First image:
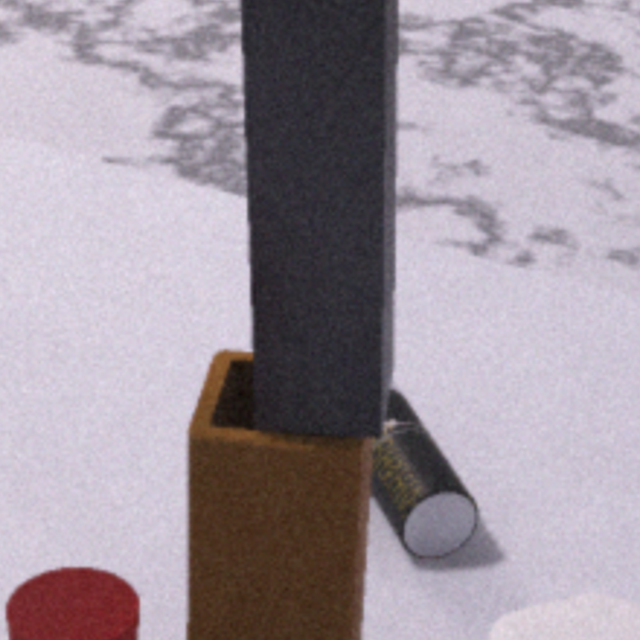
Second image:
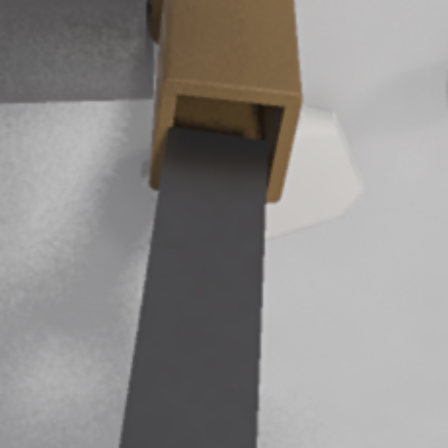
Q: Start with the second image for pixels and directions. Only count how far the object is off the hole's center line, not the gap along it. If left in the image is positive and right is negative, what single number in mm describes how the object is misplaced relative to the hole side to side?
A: +1.8 mm

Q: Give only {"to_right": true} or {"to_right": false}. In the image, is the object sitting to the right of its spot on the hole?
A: {"to_right": false}

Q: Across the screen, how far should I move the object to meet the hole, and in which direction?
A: 1.8 mm to the right

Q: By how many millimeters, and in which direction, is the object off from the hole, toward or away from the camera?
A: 5.2 mm away from the camera

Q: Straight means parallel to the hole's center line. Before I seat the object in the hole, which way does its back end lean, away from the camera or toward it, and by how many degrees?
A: Toward the camera, by 3 degrees.

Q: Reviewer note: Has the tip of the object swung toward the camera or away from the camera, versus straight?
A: The tip has swung 3° away from the camera.

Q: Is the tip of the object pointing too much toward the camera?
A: No

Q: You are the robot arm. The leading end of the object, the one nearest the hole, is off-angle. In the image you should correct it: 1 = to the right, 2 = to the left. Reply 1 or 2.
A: 2

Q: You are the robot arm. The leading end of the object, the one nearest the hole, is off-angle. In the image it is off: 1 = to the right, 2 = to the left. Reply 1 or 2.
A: 1
